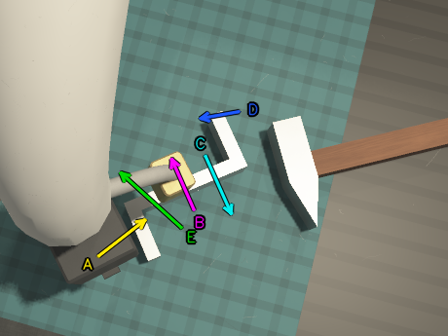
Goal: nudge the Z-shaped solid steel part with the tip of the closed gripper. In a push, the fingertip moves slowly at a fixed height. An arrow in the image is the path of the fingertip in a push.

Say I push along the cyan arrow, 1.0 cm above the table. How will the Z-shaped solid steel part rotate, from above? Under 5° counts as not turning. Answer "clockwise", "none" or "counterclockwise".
clockwise
